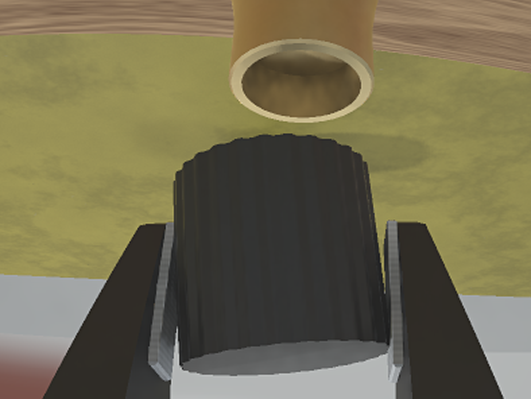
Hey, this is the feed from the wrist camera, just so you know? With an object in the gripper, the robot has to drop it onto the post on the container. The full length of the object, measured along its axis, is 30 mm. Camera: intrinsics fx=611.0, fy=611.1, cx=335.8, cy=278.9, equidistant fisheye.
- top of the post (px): (301, 86)
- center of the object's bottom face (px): (271, 181)
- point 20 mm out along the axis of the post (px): (298, 186)
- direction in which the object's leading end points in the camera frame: [-0.11, -0.96, 0.26]
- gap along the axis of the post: 19 mm
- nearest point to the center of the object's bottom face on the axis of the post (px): (298, 181)
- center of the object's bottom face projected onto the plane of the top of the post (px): (276, 86)

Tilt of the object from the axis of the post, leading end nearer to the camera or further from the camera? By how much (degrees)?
nearer, 1°

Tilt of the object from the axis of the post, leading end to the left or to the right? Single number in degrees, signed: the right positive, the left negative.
-6
